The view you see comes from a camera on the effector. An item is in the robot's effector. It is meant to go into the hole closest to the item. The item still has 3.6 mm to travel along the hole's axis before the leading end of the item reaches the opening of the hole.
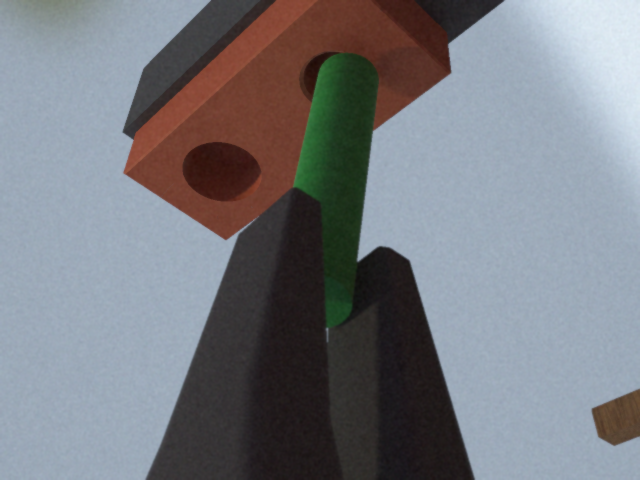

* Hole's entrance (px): (334, 81)
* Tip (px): (348, 79)
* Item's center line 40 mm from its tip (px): (329, 192)
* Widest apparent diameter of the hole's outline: 63 px
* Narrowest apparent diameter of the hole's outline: 52 px
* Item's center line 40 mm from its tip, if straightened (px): (344, 203)
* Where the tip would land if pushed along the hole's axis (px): (348, 70)

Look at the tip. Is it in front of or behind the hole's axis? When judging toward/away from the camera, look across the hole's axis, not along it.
In front

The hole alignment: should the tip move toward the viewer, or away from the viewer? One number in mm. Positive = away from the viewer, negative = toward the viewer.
3

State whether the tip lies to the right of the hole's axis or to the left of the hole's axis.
Right

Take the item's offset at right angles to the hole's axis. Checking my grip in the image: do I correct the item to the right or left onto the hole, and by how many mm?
Left, 3 mm

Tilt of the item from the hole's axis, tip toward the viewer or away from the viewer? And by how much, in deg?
Away, 3.4°

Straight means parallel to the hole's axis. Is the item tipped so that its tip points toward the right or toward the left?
Its tip points toward the right.

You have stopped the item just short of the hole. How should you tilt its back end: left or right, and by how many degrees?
Right, 4.2°
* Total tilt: 5.4°
